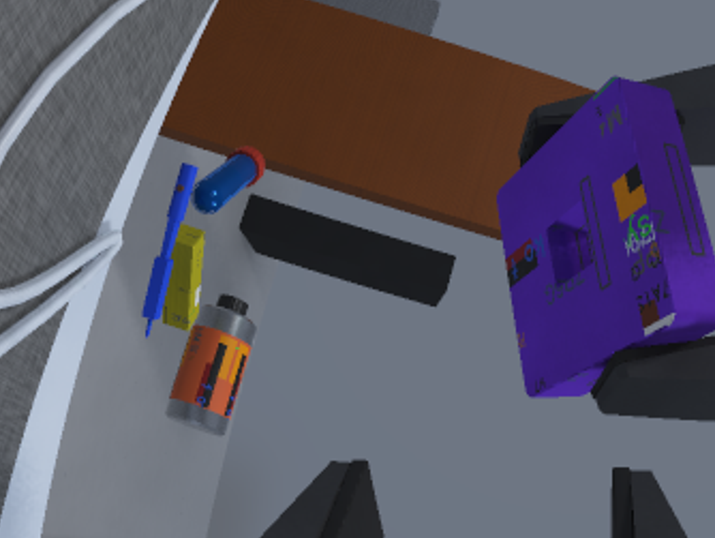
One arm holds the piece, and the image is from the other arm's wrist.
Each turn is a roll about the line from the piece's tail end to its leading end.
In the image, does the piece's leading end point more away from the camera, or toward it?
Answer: toward
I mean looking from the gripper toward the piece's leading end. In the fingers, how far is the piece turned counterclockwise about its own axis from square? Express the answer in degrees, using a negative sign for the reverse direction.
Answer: 11
